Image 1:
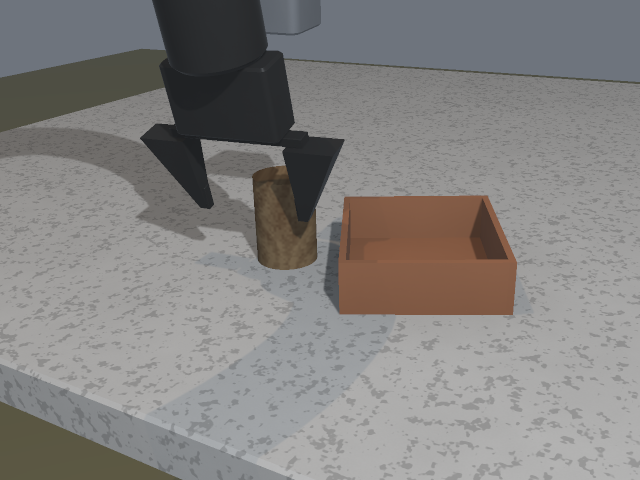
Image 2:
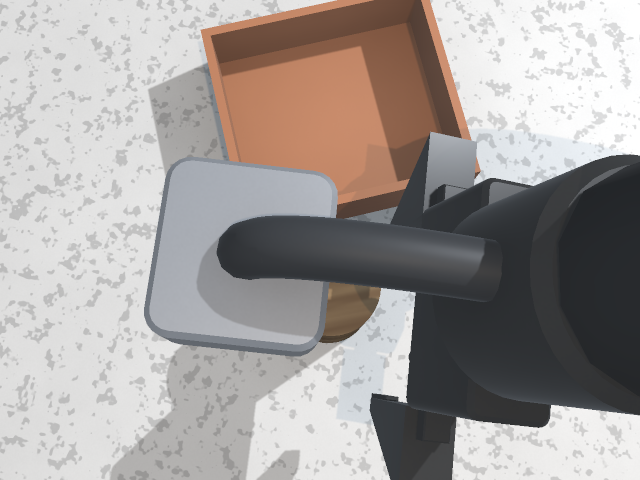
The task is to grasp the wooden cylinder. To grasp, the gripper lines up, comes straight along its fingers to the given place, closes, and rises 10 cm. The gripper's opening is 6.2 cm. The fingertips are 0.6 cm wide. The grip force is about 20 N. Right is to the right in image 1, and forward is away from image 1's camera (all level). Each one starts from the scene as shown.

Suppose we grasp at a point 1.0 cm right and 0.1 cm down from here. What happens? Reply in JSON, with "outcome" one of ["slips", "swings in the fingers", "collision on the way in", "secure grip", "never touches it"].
{"outcome": "slips"}

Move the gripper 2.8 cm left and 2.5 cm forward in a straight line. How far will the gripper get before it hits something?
About 1.5 cm

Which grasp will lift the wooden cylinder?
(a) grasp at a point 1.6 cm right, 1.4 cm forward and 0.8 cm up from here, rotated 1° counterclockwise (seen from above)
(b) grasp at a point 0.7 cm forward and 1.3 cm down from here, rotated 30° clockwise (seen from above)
(a)

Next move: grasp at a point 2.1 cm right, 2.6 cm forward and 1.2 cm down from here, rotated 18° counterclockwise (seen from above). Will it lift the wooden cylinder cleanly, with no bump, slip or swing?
No.

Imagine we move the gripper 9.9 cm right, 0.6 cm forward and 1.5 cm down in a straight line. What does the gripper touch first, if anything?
The wooden cylinder

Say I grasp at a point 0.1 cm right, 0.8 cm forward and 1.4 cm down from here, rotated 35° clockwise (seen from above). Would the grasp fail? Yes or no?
Yes

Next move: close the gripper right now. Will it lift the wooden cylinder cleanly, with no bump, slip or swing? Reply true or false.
false

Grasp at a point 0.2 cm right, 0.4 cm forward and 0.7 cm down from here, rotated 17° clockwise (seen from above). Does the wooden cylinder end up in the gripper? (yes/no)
no

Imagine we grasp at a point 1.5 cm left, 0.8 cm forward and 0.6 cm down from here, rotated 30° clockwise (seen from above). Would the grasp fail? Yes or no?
Yes
